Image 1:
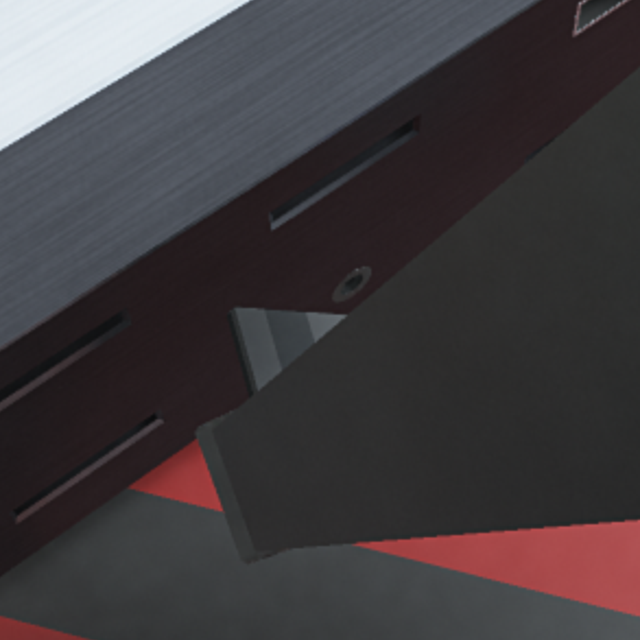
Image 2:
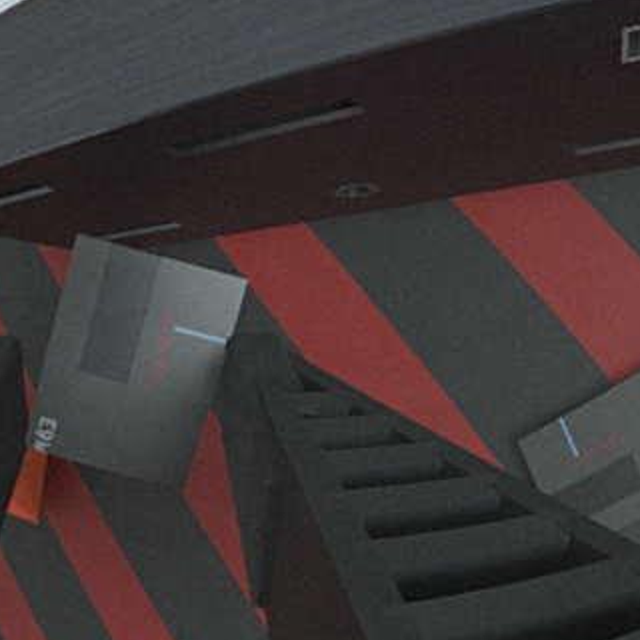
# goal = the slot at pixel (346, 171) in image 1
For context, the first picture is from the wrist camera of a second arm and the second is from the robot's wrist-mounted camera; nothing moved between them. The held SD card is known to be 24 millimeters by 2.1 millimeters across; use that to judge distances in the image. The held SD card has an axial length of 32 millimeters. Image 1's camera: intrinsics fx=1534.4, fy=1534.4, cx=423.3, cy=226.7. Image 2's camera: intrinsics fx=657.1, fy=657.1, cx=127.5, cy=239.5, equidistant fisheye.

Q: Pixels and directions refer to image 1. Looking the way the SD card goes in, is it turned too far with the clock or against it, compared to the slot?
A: With it
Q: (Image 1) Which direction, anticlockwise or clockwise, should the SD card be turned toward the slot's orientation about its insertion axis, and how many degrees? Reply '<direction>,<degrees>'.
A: anticlockwise,37.4
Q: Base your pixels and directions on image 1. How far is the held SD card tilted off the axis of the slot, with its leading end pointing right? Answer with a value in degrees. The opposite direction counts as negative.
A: 20.7
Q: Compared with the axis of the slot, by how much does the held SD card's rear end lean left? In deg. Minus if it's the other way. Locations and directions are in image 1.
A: 20.7
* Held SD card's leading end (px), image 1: (301, 315)
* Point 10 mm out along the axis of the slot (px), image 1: (389, 219)
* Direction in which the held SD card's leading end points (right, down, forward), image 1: [-0.30, -0.84, 0.45]
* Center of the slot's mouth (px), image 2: (256, 130)
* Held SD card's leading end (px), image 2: (162, 255)
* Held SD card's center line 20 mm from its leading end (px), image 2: (125, 391)
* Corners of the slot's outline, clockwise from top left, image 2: (163, 148), (347, 101), (359, 111), (179, 155)
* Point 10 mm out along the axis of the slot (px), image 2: (261, 210)
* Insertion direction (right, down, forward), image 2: [-0.01, -0.98, 0.20]
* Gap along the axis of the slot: 0.013 m
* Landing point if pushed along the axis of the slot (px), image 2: (160, 166)
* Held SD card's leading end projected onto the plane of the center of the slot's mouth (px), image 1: (248, 252)
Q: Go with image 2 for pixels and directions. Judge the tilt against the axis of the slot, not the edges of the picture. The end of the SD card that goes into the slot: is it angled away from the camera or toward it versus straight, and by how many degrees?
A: Toward the camera, 12.7°
